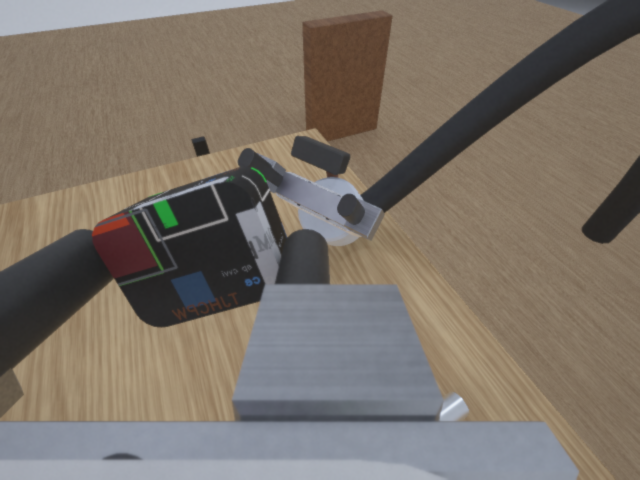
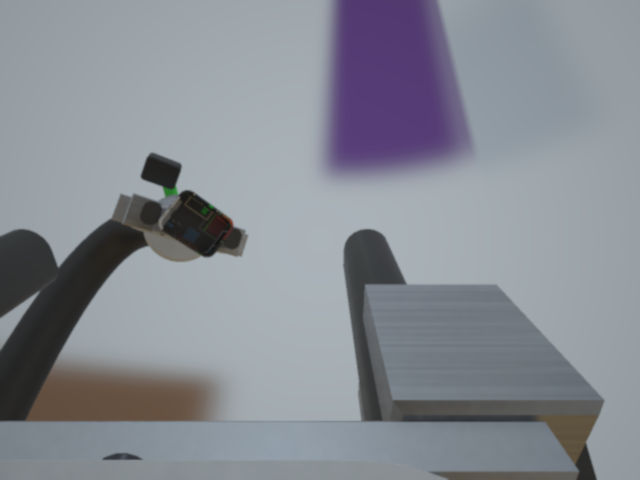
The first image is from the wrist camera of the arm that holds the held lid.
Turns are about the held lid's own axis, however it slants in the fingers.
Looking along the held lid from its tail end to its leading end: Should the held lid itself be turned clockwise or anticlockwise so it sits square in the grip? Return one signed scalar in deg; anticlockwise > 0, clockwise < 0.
-17
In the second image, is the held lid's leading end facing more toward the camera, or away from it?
toward
